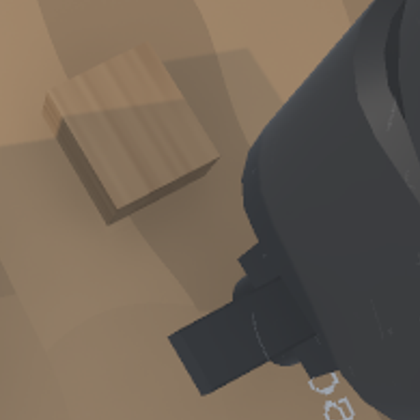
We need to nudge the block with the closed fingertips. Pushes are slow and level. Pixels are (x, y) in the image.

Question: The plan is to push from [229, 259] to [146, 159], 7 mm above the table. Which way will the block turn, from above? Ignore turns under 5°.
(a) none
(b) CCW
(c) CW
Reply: a
